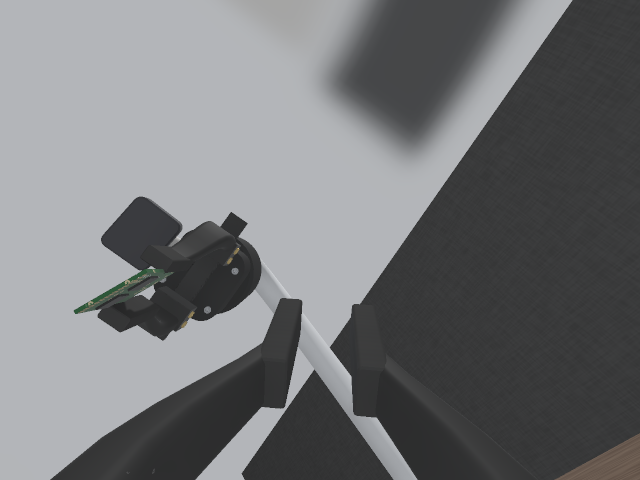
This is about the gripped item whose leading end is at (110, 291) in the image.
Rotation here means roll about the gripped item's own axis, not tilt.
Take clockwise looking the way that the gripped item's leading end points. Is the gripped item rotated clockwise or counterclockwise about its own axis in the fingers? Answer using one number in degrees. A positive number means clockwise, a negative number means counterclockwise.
-24
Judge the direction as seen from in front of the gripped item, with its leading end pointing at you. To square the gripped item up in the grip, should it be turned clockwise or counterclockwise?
Counterclockwise
